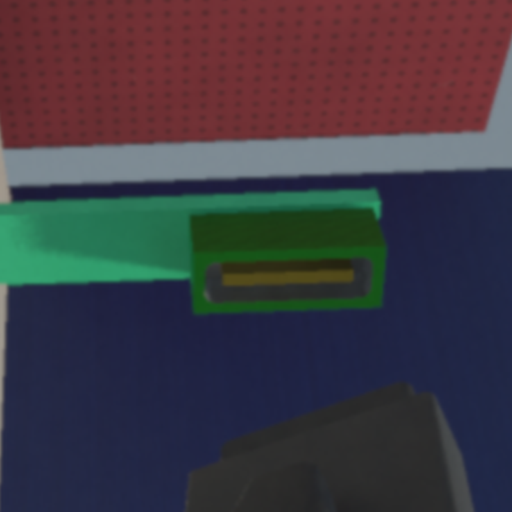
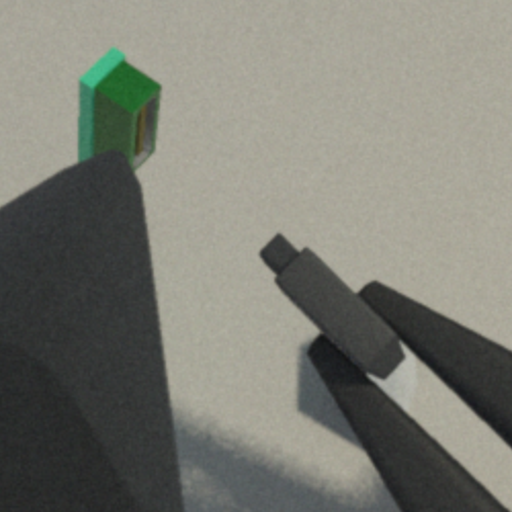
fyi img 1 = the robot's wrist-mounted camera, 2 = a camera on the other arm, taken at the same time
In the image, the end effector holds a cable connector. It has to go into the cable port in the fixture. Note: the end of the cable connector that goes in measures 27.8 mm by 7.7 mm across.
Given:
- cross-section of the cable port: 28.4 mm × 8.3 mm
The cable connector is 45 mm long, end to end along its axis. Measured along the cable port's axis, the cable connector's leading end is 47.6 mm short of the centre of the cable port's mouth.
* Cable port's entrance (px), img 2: (144, 133)
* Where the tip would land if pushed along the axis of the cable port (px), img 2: (130, 149)
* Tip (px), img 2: (271, 248)
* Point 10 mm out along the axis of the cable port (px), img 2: (173, 153)

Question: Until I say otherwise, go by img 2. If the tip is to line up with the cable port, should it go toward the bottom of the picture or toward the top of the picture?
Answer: Up

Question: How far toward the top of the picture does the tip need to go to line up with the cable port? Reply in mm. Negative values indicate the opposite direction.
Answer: +5.8
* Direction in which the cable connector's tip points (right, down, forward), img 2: [-0.68, -0.69, 0.22]
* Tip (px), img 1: (321, 433)
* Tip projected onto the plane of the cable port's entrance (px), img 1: (283, 250)

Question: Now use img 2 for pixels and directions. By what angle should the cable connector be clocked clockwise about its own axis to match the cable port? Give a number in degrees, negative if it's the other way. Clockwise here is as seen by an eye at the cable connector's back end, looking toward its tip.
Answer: +25

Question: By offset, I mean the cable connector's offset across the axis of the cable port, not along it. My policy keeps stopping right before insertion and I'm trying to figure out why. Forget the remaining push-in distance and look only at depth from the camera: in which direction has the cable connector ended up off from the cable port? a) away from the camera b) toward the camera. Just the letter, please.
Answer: b

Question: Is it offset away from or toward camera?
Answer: Toward

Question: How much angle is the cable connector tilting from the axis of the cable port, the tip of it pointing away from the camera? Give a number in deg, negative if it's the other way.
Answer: -2
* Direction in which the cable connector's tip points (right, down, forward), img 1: [0.11, -0.46, 0.88]
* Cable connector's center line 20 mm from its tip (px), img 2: (326, 301)
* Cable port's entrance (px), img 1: (288, 280)

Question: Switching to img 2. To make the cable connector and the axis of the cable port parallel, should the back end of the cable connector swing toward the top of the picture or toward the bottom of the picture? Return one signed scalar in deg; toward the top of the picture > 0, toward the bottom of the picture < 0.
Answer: +9

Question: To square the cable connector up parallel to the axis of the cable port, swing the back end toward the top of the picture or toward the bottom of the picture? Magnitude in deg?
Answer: 9° up
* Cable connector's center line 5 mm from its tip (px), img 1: (322, 453)
